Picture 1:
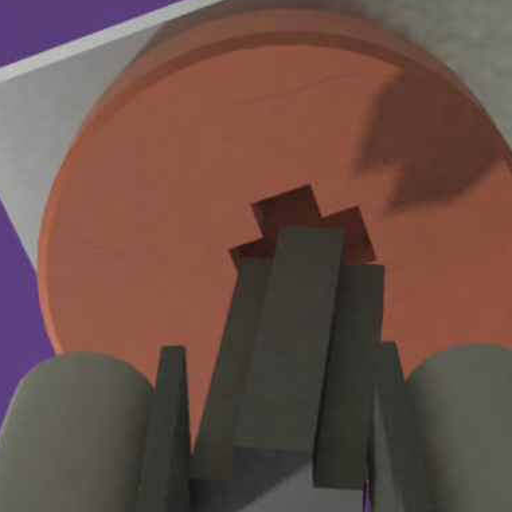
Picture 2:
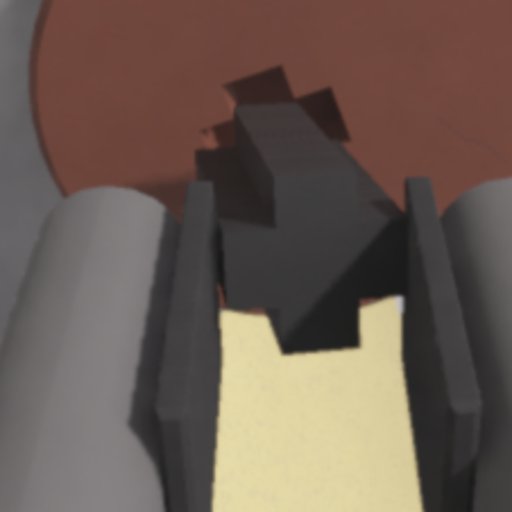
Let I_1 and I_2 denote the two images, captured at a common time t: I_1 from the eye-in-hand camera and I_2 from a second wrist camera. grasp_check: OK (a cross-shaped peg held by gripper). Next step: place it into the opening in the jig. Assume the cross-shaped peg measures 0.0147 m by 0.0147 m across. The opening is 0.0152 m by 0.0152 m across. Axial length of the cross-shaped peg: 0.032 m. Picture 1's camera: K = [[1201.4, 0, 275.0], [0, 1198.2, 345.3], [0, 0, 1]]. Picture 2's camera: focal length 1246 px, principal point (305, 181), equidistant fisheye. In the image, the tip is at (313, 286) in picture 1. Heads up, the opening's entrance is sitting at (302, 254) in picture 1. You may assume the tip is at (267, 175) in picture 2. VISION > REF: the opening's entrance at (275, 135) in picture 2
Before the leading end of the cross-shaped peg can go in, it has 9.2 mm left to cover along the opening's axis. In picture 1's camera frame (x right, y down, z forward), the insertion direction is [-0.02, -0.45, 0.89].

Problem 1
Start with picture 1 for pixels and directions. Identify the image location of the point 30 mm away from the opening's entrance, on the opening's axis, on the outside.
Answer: (314, 383)

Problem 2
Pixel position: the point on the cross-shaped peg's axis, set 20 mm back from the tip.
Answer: (290, 417)

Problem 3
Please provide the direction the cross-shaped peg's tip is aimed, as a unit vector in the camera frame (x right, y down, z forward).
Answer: [0.13, -0.64, 0.76]

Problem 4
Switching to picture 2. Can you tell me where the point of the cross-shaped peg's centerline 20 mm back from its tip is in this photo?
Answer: (296, 226)

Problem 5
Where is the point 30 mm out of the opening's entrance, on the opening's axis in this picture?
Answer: (273, 278)

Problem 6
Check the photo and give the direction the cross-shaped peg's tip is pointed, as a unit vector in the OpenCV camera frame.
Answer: [-0.16, -0.23, 0.96]

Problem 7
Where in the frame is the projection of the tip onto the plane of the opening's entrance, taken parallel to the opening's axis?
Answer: (268, 137)

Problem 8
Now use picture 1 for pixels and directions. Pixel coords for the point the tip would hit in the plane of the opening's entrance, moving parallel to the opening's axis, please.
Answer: (309, 252)

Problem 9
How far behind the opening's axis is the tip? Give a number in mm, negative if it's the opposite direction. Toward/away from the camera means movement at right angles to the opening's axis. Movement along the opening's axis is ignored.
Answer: -0.2

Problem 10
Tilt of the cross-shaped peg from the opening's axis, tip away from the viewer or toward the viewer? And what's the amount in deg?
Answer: Toward, 12°

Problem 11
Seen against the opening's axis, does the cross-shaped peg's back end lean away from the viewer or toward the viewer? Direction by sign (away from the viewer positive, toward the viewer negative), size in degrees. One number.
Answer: 12

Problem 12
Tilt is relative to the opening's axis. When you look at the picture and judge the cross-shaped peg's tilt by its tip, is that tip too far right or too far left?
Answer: The tip is too far right.

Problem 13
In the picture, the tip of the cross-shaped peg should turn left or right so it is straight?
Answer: left

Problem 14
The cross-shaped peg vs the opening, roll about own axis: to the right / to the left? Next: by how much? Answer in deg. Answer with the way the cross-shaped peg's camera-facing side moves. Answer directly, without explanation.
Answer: Right, 19°

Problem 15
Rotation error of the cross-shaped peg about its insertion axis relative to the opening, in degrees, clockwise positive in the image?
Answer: +19

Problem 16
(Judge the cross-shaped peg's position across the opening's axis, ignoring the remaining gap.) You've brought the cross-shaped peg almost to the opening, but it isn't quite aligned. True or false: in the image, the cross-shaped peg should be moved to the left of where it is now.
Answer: True

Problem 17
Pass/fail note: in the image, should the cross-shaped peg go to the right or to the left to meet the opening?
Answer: To the left

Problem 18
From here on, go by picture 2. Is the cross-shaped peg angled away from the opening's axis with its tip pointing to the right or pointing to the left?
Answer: Left
